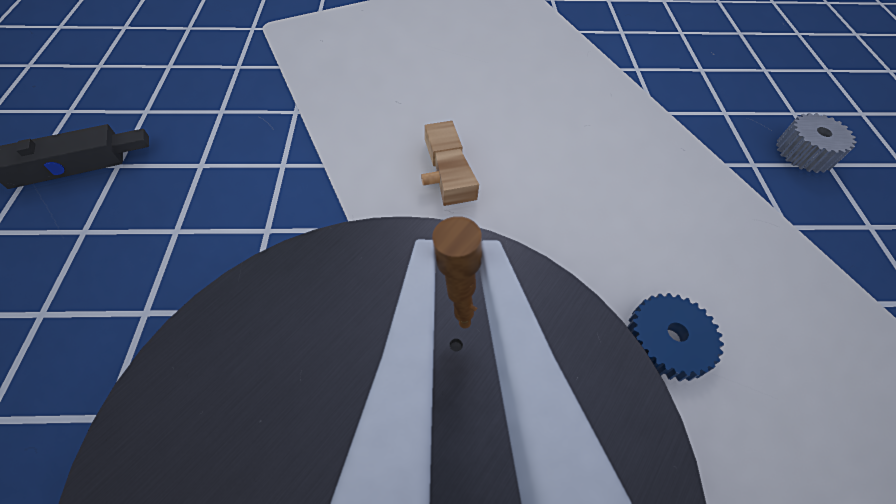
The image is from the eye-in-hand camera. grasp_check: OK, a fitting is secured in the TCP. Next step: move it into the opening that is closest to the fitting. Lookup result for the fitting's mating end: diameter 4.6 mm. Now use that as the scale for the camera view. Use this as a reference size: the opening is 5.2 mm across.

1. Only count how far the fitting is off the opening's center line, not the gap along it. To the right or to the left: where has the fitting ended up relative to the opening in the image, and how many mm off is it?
To the right, 2 mm

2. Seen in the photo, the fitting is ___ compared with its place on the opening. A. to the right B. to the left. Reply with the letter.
A

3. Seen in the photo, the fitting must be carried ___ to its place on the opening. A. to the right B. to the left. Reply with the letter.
B

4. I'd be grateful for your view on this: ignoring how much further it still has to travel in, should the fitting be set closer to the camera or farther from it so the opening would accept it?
closer

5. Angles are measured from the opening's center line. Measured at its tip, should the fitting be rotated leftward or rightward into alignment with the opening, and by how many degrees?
Leftward, 5.5°
